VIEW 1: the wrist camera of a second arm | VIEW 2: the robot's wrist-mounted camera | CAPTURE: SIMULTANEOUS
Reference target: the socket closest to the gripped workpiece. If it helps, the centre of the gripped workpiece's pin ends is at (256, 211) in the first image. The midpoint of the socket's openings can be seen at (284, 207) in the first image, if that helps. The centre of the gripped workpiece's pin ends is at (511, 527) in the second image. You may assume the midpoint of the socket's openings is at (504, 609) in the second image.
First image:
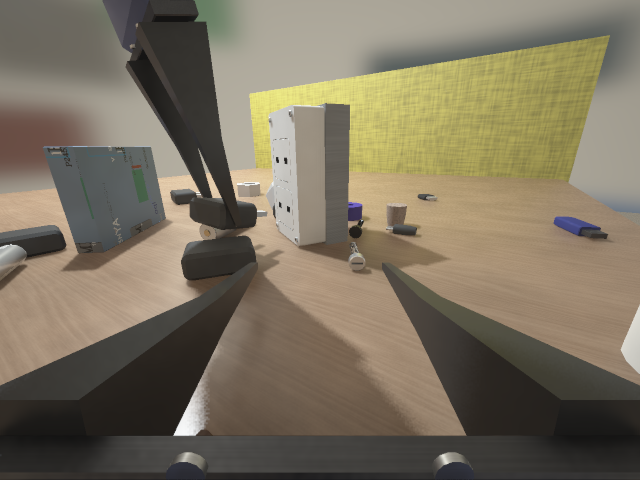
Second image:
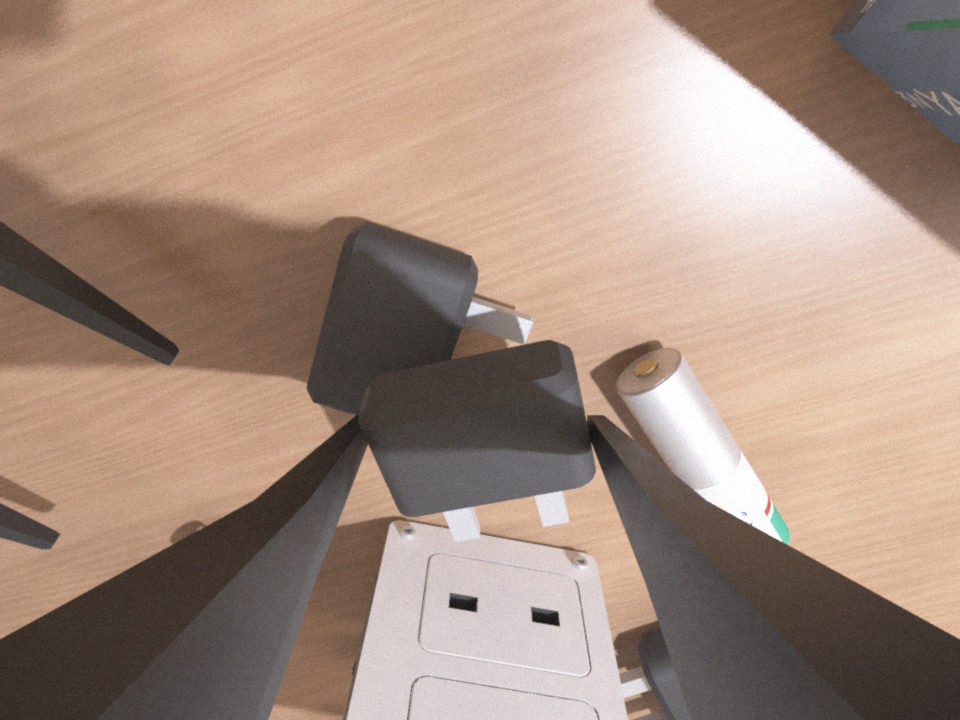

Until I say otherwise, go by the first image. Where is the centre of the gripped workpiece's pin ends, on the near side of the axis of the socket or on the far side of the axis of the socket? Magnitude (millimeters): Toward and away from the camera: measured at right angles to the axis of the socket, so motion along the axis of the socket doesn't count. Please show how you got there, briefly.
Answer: The first image: tip at (256, 211), socket at (284, 207)
The second image: tip at (511, 527), socket at (504, 609)
Let g be the gap along the axis, d the offset away from the first image's camera, and s the offset downward in the first image
s ≈ 1.2 mm
In the first image it looks 23.9 mm out along the axis: 0.95 g + 0.31 d = 23.9
In the second image it looks -4.1 mm across the axis (right is positive): 0.9 d - 0.44 s = -4.1
Solving: g = 26.5 mm, d = -4.0 mm
=> 4.0 mm to the near side

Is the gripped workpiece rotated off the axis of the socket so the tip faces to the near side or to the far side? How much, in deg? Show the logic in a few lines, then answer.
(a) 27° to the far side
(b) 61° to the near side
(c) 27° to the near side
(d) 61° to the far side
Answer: If it were straight, the gripped workpiece would be seen about 78° from end-on
It's seen about 51° from end-on
Its tail end leans 78 - 51 = 27° to the near side, so its tip points to the far side
=> a
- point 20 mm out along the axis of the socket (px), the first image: (262, 209)
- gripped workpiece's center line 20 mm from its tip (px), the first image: (236, 212)
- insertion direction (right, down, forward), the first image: [0.89, -0.16, 0.42]
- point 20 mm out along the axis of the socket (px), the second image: (522, 551)
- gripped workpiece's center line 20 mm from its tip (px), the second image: (492, 469)
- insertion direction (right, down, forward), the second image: [-0.20, 0.89, 0.42]
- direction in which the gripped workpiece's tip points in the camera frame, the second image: [0.24, 0.80, 0.55]
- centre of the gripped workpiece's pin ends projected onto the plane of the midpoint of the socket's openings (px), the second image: (488, 606)
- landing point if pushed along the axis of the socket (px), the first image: (285, 208)

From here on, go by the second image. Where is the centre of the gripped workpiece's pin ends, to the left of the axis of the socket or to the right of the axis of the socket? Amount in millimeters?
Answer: 4.2 mm left

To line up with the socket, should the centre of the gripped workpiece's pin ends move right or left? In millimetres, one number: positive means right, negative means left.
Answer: 4.2
